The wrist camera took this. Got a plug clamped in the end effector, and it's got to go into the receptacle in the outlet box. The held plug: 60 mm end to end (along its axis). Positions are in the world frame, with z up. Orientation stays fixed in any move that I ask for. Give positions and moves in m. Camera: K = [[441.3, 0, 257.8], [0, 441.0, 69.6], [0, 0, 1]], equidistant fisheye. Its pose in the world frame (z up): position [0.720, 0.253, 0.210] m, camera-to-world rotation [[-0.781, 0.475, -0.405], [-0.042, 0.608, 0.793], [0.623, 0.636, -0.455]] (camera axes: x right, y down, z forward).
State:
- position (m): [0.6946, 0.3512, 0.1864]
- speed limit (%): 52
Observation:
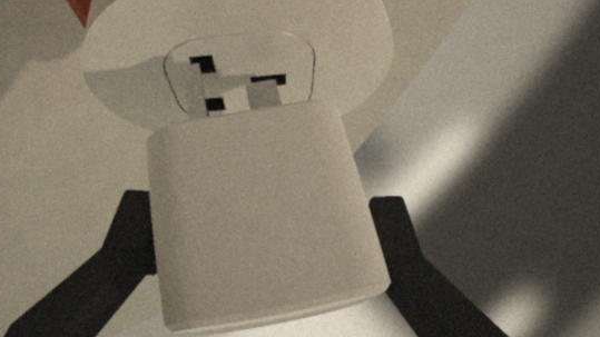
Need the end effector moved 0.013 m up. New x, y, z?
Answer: [0.6946, 0.3512, 0.1994]
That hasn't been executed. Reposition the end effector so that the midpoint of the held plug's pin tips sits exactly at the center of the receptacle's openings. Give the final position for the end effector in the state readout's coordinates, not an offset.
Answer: [0.6891, 0.3564, 0.1834]
